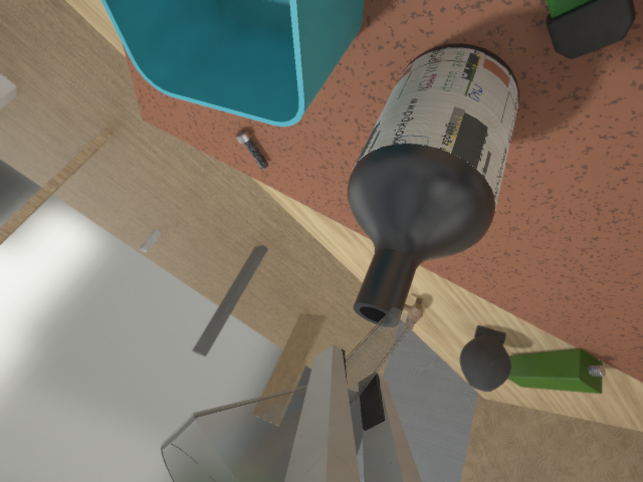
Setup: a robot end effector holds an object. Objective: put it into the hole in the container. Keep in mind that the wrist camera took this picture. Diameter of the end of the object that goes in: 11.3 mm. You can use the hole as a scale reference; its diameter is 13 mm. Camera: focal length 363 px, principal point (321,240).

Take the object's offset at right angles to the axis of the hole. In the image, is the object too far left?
No

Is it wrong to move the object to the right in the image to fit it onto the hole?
Yes

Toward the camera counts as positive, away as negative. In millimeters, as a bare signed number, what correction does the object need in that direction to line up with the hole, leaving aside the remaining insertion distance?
-11.5

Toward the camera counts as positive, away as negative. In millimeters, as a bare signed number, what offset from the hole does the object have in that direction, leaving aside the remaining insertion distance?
11.5

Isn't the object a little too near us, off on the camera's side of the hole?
Yes

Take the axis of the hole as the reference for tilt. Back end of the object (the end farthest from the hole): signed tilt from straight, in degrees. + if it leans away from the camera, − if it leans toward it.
-5°

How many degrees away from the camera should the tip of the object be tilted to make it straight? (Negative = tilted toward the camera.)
-5°

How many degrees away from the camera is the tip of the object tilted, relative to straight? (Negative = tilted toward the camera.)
5°

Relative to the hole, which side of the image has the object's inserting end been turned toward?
Right
